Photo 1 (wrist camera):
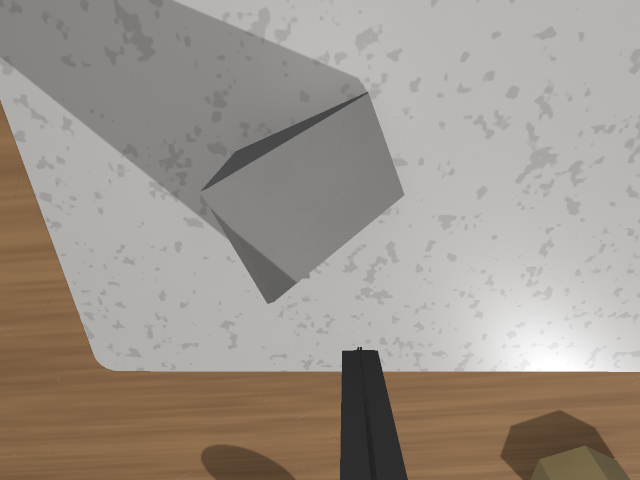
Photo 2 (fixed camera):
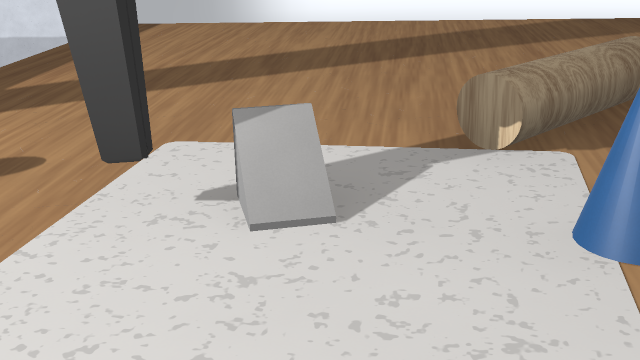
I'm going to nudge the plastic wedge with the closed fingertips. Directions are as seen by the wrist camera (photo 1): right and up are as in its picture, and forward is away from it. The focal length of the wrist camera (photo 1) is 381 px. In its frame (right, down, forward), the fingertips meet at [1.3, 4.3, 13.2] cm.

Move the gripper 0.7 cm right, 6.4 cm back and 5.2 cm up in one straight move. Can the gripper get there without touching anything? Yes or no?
Yes

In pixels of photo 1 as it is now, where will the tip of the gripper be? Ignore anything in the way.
[436, 189]

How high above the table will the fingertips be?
5.7 cm

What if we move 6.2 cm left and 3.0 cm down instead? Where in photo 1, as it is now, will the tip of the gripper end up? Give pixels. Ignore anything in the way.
[179, 450]

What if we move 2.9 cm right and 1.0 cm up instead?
[441, 336]
